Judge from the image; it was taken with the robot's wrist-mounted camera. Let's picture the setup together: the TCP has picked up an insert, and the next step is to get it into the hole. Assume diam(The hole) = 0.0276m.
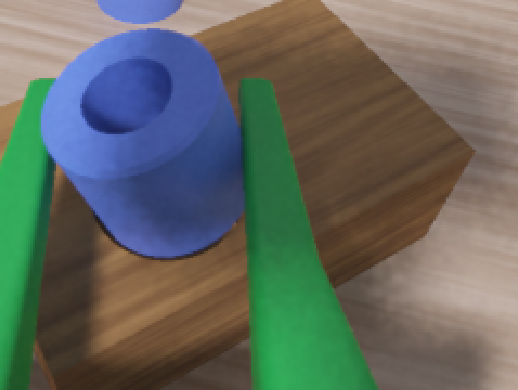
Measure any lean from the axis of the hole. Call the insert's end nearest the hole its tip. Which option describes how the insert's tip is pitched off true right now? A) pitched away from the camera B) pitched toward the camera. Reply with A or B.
A
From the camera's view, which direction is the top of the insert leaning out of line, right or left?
Left
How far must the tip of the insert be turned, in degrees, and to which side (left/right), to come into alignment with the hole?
18 degrees, left
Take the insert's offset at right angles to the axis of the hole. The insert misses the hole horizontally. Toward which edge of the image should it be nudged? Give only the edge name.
left
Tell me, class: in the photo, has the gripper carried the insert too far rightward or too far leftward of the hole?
It has carried it too far rightward.
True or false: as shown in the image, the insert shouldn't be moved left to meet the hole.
False
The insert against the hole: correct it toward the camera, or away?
away
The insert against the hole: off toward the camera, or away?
toward the camera
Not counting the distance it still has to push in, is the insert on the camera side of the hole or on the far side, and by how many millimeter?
On the camera side, 2.2 mm.
